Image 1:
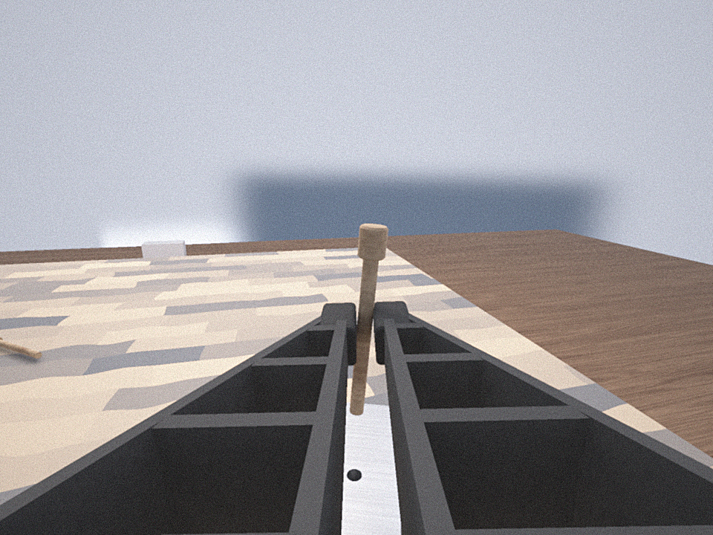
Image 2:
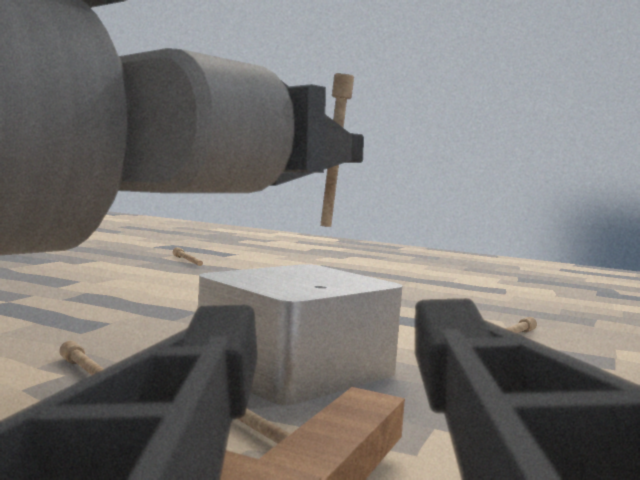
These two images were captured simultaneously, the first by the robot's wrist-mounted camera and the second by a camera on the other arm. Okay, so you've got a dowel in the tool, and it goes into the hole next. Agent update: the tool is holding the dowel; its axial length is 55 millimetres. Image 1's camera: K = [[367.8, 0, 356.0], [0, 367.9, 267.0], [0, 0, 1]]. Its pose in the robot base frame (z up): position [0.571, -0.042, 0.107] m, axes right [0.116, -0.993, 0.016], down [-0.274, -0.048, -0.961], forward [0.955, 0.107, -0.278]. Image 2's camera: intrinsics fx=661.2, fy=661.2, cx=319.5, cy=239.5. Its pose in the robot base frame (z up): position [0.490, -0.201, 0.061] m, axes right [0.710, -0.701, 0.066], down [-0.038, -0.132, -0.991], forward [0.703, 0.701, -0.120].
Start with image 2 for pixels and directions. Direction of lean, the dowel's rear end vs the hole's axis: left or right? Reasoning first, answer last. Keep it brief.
Tip at (325, 226)
50 mm back along its center line: (342, 87)
If it were straight, that would be at (335, 87)
The difference has a component of 7.6 px right
At about 2.81 px/mm, that's 7.6 / 2.81 = 2.7 mm
Its rear end leans asin(2.7 / 50) = 3° that way, so its tip points left
Final answer: Right
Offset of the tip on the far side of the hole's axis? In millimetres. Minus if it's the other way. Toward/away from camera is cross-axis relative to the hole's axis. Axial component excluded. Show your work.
Image 2: tip at (325, 226), hole at (320, 287)
Image 1: tip at (356, 411), hole at (354, 475)
Let g be the gap along the axis, d the offset away from image 2's camera, and s the offset to the right in image 2
s ≈ 0.5 mm
In image 2 it looks 22.4 mm out along the axis: 0.98 g + 0.19 d = 22.4
In image 1 it looks 0.3 mm across the axis (right is positive): -0.62 d + 0.78 s = 0.3
Solving: g = 22.8 mm, d = 0.1 mm
Final answer: 0.1
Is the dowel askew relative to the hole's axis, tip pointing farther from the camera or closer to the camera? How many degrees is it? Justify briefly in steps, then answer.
If it were straight, the dowel would be seen about 84° from end-on
It's seen about 82° from end-on
Its rear end leans 84 - 82 = 2° closer to the camera, so its tip points farther from the camera
Final answer: 2° farther
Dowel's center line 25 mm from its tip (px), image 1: (363, 333)
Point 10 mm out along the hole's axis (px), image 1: (354, 448)
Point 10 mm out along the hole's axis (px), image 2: (322, 260)
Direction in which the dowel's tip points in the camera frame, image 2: [-0.12, 0.98, 0.16]
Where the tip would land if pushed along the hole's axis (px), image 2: (321, 287)
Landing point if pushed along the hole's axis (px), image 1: (355, 473)
